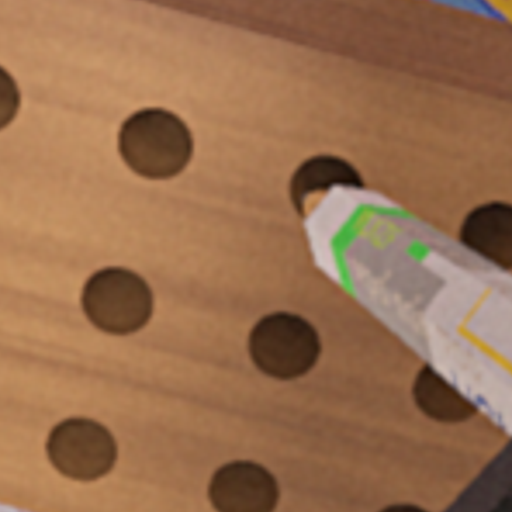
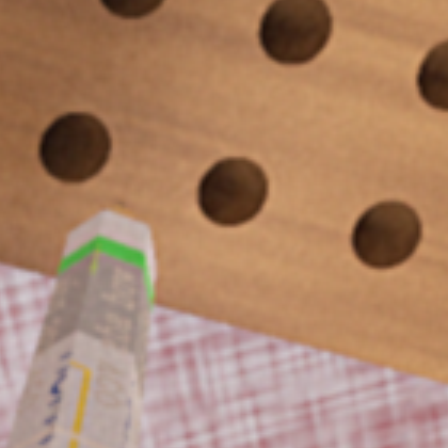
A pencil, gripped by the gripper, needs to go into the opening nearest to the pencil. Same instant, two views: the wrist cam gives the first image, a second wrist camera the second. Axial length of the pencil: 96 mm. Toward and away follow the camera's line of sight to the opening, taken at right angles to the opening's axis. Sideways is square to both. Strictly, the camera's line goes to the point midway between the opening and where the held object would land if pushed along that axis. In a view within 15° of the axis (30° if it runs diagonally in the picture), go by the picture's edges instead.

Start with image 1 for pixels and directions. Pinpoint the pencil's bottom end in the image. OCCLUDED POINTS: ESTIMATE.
(306, 198)

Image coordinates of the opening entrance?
(326, 190)

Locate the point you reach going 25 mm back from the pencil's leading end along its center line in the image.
(378, 251)

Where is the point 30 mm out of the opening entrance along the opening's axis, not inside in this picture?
(292, 293)

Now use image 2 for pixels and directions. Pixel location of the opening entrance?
(75, 148)

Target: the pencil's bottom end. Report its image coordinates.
(120, 206)

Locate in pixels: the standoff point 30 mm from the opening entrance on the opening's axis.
(174, 192)

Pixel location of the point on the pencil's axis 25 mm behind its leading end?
(105, 282)

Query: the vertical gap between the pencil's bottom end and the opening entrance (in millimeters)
15.0

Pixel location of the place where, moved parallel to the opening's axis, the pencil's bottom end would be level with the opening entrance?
(76, 182)

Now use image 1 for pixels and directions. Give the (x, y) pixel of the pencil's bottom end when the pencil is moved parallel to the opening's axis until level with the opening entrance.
(322, 155)

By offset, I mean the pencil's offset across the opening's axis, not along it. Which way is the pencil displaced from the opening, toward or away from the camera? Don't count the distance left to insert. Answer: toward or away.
toward

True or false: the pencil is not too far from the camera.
True

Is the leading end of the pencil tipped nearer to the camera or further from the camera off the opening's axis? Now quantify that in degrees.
17° further

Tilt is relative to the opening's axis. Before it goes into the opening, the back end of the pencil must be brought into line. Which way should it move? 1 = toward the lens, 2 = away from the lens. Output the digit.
2

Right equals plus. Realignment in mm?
2.2 mm

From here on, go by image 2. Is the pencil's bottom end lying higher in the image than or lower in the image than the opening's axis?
lower
